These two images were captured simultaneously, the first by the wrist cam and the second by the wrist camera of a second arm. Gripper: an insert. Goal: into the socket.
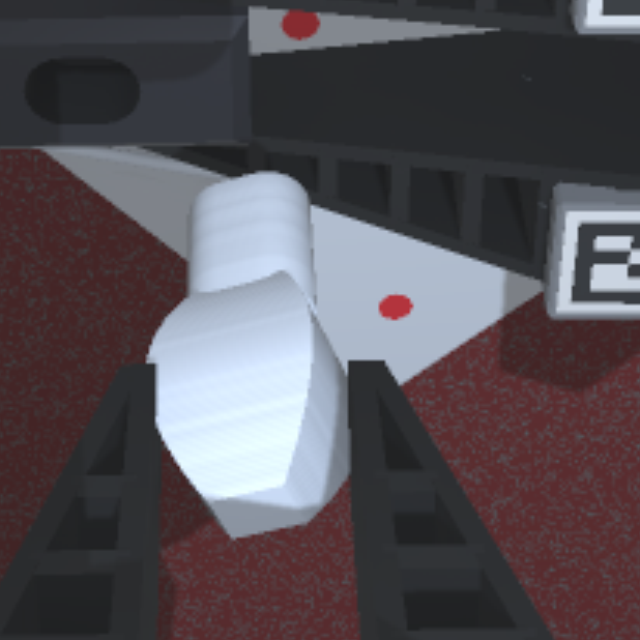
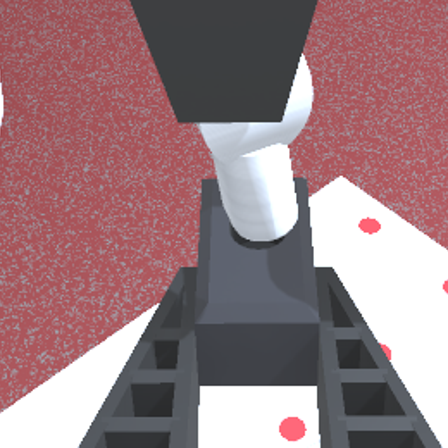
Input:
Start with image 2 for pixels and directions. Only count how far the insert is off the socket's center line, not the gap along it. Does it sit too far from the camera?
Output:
No.

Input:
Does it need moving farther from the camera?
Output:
Yes.

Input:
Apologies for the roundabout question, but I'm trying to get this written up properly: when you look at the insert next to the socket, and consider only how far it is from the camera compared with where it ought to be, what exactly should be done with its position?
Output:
Move it farther from the camera

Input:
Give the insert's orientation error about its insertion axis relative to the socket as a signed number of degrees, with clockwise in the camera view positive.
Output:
-19.4°

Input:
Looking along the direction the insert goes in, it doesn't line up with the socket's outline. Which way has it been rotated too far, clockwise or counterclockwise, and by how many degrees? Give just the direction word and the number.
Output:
counterclockwise 19.4

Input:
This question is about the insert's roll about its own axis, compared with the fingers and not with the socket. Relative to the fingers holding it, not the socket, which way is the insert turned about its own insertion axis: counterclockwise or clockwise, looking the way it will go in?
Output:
Counterclockwise

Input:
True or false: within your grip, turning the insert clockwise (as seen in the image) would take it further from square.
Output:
False

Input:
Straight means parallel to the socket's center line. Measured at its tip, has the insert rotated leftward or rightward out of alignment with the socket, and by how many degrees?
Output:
Rightward, 7.1°
